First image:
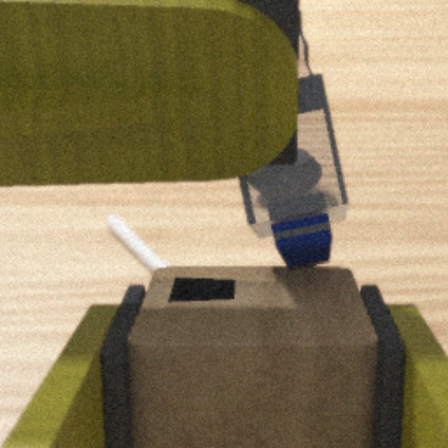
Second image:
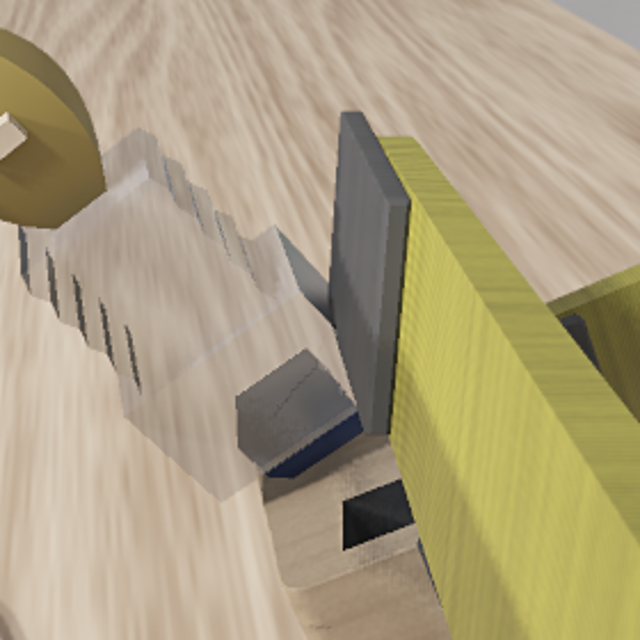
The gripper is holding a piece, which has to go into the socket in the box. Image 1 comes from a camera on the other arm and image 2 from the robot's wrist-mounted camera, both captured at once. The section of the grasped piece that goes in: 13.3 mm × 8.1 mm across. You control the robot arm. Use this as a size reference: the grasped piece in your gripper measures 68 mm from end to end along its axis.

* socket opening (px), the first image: [203, 289]
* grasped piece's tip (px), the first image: [309, 265]
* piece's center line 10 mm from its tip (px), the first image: [295, 197]
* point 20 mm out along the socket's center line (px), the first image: [201, 145]
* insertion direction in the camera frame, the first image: [0.00, 0.95, 0.31]
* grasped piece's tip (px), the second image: [322, 438]
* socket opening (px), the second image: [397, 504]
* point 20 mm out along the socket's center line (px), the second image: [332, 351]
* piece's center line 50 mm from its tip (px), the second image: [46, 166]
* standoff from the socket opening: 2.2 mm
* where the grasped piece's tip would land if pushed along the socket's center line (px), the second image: [329, 453]
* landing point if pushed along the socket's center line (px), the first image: [309, 280]
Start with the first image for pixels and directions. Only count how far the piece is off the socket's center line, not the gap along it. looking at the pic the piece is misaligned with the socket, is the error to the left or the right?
to the right
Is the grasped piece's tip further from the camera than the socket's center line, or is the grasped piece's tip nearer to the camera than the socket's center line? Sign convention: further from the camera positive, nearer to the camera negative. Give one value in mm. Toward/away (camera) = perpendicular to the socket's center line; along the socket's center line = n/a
5.4
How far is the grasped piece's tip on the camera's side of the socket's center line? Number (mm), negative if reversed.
-5.4
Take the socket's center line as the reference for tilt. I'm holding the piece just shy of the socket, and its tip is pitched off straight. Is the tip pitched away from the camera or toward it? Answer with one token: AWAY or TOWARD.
TOWARD
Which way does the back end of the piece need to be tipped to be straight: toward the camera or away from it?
The back end needs to be tipped toward the camera.
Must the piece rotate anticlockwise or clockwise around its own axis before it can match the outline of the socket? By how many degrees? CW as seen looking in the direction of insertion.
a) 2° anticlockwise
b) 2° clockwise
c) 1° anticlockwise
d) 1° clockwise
a
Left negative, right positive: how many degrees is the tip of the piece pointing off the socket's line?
12°
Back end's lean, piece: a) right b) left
b
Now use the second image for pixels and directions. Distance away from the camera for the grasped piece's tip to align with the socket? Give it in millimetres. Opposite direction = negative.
-15.3
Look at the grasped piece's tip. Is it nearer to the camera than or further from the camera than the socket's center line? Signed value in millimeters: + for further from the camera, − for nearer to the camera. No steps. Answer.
15.3
